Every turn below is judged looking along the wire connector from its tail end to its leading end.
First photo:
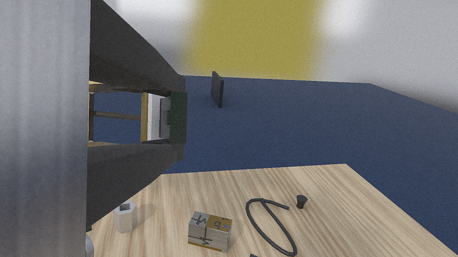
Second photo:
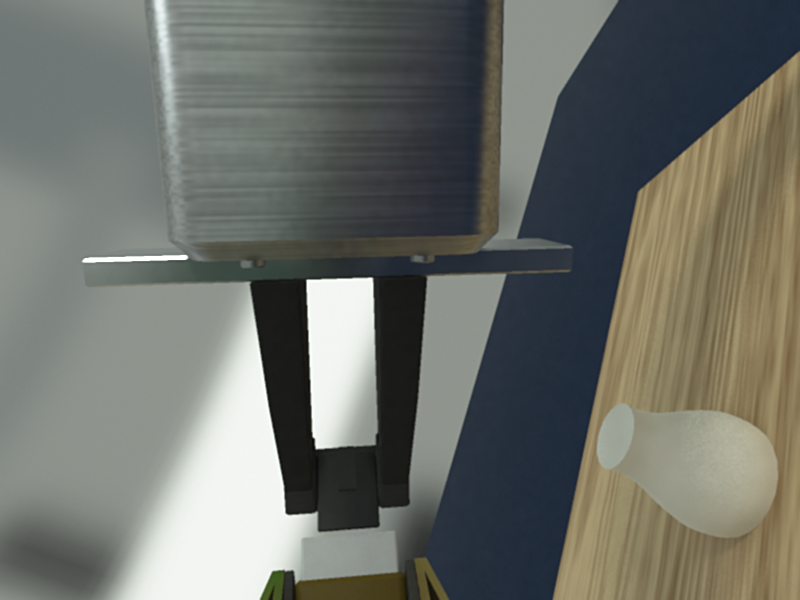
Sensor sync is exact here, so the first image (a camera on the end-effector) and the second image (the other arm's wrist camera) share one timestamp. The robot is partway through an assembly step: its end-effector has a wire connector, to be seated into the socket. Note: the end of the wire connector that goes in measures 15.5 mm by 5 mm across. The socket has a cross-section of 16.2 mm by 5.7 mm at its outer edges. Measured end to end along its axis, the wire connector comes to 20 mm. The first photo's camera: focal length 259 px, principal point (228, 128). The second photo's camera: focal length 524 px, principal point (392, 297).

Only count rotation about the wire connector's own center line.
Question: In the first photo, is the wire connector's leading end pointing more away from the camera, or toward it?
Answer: Away
